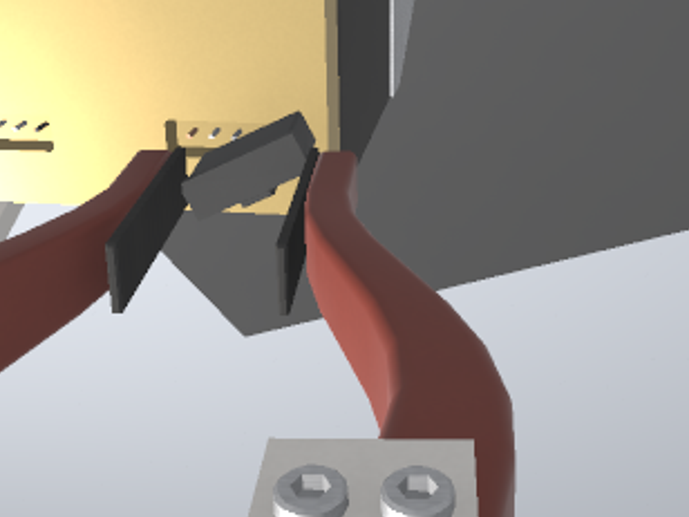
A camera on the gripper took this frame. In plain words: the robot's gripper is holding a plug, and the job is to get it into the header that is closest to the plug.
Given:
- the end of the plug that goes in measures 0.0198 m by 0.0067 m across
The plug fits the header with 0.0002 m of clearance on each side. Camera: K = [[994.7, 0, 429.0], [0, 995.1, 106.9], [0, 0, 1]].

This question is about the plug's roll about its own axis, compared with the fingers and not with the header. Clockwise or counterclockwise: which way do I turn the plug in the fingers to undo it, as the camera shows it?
clockwise
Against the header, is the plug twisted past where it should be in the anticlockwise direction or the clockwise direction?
anticlockwise
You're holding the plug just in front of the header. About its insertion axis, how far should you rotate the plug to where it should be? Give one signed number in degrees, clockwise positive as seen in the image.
+26°
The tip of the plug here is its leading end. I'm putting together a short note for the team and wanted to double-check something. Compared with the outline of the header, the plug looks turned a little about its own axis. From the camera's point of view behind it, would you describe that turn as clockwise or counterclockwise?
Counterclockwise
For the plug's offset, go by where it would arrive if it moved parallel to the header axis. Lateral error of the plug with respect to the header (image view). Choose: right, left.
Right
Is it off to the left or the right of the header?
right
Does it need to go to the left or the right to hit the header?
left
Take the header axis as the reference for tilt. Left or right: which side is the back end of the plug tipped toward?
Right
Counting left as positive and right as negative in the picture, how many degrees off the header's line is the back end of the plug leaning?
-5°
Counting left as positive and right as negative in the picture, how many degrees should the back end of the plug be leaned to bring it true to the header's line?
5°
